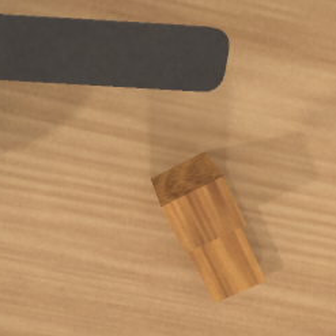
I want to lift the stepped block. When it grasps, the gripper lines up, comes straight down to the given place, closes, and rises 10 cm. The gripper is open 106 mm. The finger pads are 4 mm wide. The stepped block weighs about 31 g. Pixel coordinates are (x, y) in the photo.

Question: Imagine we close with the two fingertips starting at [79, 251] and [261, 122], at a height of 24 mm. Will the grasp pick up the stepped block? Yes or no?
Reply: Yes
